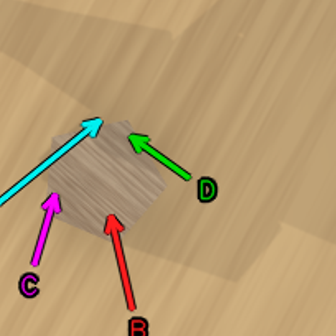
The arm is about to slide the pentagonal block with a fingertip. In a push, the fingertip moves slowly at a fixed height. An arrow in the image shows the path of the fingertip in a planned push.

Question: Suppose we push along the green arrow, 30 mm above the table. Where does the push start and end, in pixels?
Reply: From (188, 177) to (132, 137)

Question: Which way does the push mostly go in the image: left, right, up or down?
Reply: left

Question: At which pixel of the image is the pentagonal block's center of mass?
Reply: (100, 182)

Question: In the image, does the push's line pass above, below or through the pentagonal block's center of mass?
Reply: Above it

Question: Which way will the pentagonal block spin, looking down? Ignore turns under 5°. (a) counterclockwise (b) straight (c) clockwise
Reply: a
